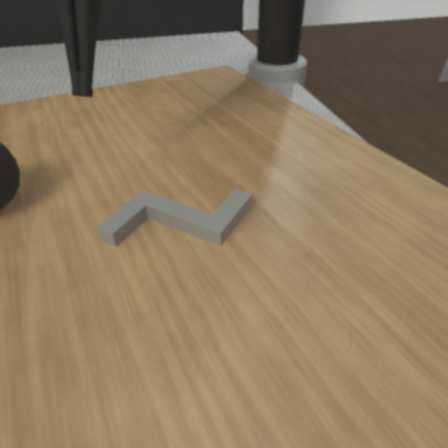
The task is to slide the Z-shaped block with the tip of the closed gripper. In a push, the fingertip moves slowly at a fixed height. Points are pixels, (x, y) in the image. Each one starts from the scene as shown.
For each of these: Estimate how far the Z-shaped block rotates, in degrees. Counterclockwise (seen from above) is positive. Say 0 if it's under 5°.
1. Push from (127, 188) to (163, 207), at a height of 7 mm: 0
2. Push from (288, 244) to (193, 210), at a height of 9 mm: 15
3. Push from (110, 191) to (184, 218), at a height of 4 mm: 0
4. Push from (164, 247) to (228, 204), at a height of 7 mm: 36
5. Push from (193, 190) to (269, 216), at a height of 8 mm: -26
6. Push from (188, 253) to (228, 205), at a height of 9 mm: 38
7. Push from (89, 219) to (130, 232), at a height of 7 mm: 14
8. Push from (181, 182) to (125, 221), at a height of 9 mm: 35
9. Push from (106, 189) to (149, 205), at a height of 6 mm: 0
